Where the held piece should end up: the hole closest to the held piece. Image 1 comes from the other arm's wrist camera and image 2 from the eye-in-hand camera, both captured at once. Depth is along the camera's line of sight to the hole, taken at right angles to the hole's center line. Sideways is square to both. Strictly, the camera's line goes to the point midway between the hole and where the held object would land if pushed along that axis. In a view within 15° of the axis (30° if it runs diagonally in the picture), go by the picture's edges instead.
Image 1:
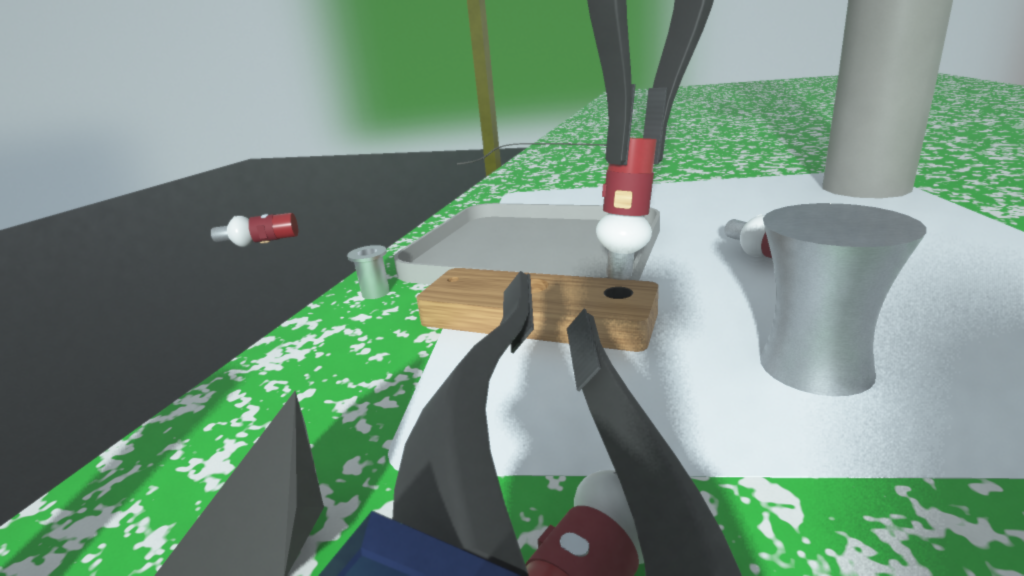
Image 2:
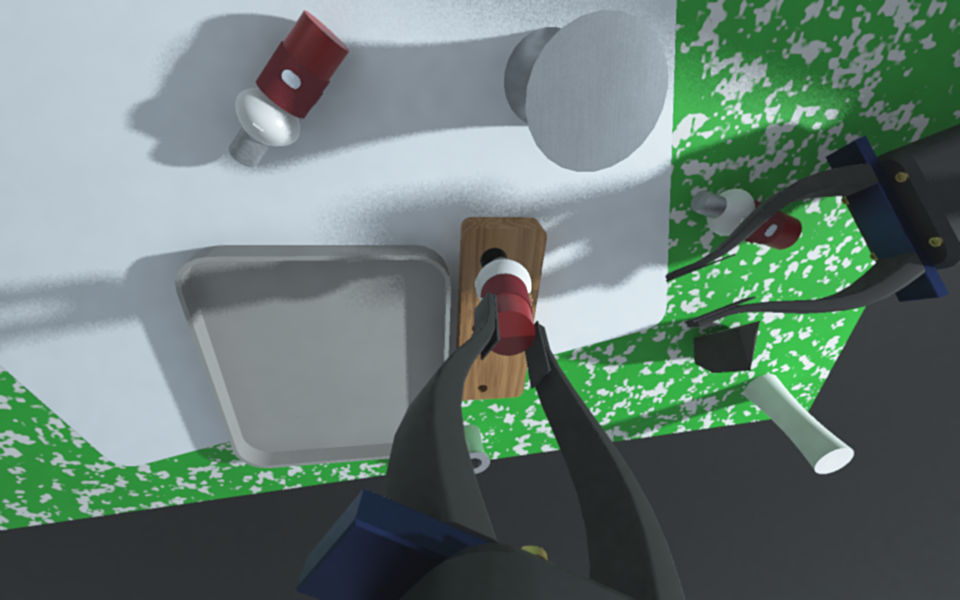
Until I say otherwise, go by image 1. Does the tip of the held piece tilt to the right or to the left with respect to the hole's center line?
left
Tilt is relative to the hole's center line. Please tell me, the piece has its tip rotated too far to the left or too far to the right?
Too far to the left.
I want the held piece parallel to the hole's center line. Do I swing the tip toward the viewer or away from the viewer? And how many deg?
away, 8 degrees
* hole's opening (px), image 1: x=618, y=292
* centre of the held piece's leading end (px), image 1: x=618, y=276
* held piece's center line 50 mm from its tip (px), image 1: x=629, y=174
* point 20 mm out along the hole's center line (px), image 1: x=617, y=256
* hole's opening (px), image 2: x=493, y=260
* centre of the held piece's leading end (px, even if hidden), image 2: x=501, y=267
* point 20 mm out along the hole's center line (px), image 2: x=500, y=277
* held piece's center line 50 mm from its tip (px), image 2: x=506, y=313
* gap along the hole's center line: 9.9 mm
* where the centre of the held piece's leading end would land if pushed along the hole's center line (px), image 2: x=497, y=258
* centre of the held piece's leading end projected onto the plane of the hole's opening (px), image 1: x=618, y=294
